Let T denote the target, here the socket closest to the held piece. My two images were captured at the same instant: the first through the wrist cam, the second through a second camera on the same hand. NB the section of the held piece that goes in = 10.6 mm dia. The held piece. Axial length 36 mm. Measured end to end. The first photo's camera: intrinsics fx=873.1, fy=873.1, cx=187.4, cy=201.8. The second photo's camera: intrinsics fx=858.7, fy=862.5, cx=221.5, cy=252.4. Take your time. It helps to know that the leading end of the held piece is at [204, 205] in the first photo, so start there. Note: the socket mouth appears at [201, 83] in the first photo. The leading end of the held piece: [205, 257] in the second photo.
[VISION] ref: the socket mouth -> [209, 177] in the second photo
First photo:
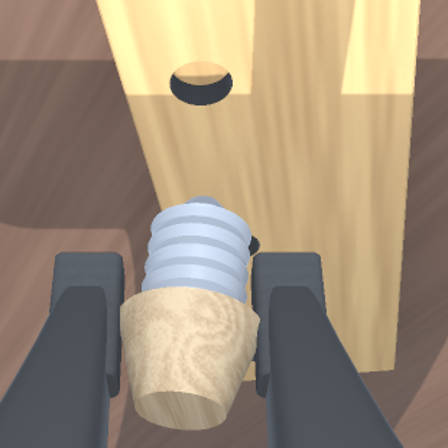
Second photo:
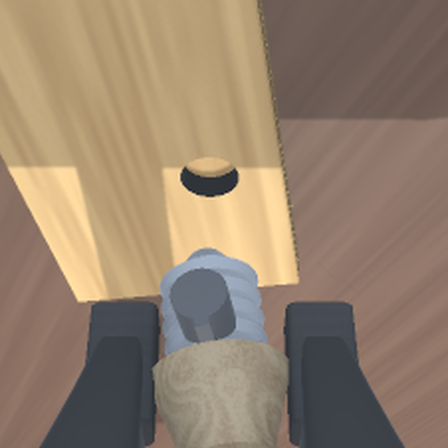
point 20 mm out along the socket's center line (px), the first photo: [202, 173]
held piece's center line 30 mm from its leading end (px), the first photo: [184, 371]
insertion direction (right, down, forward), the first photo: [-0.01, -0.80, 0.60]
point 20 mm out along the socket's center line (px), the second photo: [208, 264]
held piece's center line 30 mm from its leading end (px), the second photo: [224, 421]
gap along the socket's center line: 22.6 mm
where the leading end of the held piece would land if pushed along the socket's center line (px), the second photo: [208, 158]
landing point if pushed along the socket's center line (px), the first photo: [202, 104]
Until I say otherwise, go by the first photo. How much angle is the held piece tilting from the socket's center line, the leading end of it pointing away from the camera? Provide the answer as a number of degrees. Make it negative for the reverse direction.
0
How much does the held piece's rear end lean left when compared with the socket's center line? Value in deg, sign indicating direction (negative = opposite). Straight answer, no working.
6
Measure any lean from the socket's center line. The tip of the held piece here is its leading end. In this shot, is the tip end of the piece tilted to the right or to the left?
It's tilted to the right.
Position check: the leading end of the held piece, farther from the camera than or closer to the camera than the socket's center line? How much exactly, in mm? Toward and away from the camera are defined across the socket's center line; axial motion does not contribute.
farther, 5.4 mm
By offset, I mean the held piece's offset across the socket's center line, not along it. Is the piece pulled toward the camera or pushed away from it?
pushed
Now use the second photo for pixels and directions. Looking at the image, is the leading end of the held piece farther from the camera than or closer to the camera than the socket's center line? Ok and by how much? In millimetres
closer, 5.4 mm
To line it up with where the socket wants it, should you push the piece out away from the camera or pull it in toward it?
Push out
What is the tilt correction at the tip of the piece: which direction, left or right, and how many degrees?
Right, 6°
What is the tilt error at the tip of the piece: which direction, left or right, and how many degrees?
Left, 6°
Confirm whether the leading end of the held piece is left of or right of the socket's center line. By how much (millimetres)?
left, 0.4 mm
